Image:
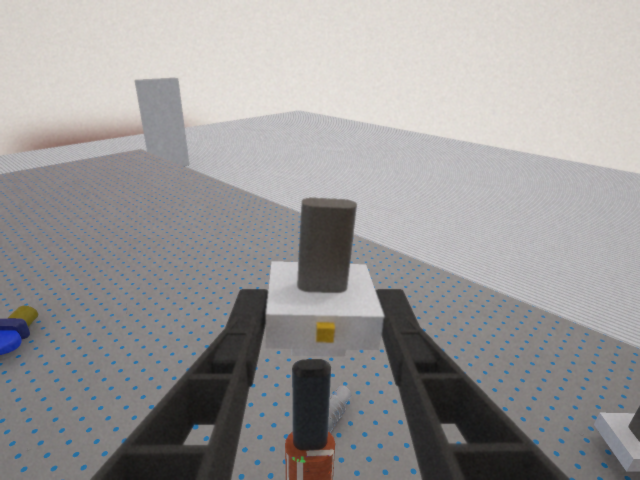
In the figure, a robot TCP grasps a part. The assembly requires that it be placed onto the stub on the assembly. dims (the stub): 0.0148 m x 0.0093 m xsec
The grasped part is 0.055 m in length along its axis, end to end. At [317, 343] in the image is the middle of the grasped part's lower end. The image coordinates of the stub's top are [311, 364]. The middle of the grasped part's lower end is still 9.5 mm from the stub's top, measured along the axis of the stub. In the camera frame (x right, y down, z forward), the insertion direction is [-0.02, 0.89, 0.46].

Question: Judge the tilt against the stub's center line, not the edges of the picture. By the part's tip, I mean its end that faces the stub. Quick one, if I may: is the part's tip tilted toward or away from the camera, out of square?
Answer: Toward

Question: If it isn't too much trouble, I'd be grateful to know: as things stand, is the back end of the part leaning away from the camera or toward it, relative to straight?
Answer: Away

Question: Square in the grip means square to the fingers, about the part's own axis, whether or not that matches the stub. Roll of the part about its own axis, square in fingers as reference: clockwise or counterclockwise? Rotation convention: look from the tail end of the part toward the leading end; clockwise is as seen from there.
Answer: Counterclockwise

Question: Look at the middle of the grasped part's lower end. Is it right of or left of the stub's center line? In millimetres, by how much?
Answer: Right, 1.9 mm

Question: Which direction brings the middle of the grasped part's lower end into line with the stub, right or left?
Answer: Left

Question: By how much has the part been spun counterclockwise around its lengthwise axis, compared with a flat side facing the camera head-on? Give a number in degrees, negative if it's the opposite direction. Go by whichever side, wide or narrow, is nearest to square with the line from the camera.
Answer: 6

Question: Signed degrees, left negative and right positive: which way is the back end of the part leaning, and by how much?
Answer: +3°

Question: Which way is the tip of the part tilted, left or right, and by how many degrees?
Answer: Left, 3 degrees
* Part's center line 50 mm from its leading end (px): [328, 216]
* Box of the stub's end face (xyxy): [297, 358, 326, 369]
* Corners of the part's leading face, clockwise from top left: [290, 331], [341, 332], [345, 357], [290, 356]
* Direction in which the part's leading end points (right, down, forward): [-0.07, 0.91, 0.42]
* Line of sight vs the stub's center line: 45°
